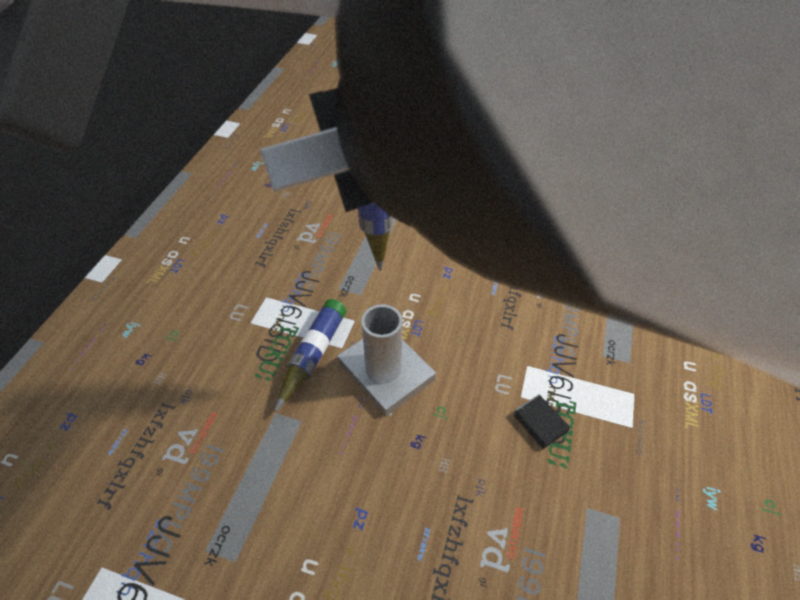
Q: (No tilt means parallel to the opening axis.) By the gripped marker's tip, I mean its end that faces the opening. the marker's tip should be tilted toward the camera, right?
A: no
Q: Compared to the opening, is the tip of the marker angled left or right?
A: Right.
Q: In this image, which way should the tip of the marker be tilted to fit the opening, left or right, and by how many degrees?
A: Left, 2.0 degrees
